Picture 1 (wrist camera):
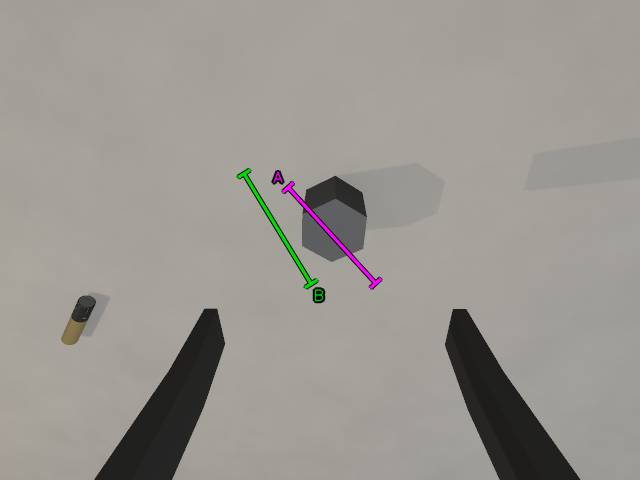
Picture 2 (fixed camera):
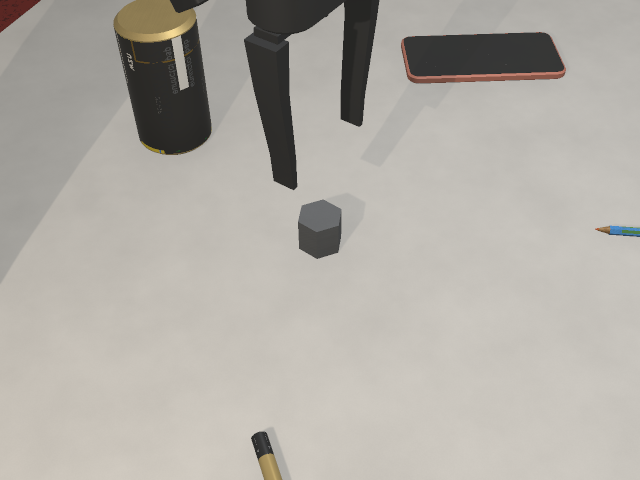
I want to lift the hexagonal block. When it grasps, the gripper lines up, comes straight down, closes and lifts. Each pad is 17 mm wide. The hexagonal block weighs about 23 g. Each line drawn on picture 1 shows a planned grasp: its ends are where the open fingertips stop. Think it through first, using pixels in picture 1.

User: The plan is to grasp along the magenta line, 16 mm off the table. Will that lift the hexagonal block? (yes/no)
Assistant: Open fingertips: (288, 187) and (375, 283)
Way in: clear.
The fingers overlap it by 14 mm from their tips.
Width at the pads: 31 mm
Once gripped, the pads press on it head-on.
Weight: about 23 g
Center of mass: (333, 218), 7 mm horizontally from the middle of where it's gripped
The pads can hold that.
Answer: yes
